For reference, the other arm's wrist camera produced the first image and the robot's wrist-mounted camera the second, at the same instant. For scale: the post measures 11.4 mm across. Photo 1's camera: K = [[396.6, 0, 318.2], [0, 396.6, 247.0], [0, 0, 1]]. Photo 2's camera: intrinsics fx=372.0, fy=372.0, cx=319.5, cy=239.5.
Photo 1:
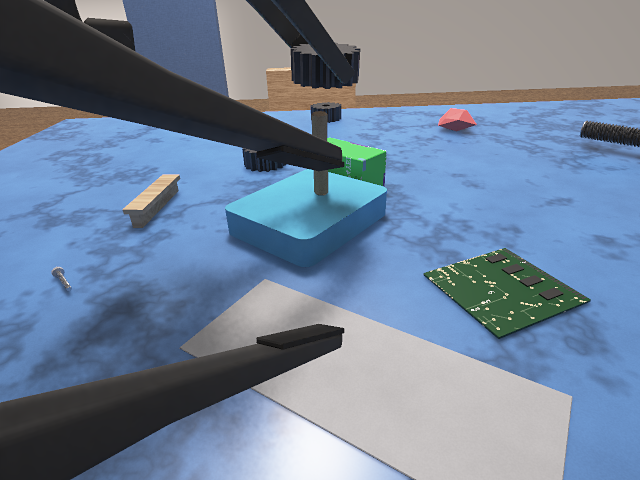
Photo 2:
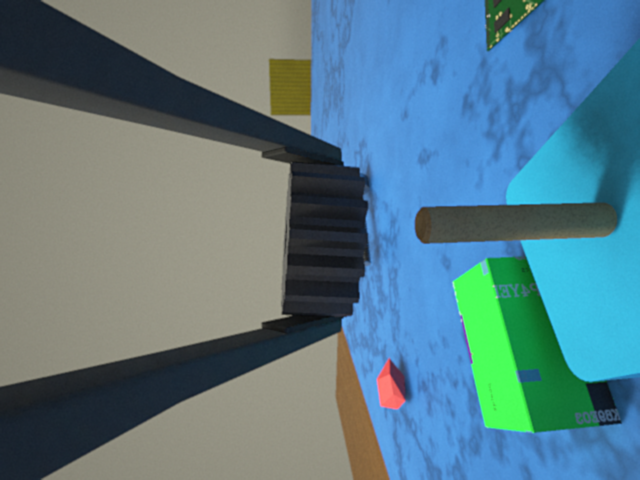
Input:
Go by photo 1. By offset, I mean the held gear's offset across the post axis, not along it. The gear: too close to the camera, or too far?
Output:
Too far
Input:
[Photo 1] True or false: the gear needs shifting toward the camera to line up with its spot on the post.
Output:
True
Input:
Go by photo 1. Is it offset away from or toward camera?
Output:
Away
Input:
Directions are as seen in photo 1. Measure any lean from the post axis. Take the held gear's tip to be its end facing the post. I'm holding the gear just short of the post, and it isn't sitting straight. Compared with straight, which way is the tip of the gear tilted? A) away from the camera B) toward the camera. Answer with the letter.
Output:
A
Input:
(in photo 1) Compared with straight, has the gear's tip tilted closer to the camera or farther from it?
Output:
Farther from the camera.
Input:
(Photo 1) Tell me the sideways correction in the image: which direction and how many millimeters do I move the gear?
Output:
Left, 4.6 mm
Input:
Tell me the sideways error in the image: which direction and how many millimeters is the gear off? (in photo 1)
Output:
Right, 4.6 mm
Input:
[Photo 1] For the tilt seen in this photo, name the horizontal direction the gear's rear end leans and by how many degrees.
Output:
Right, 2.0°
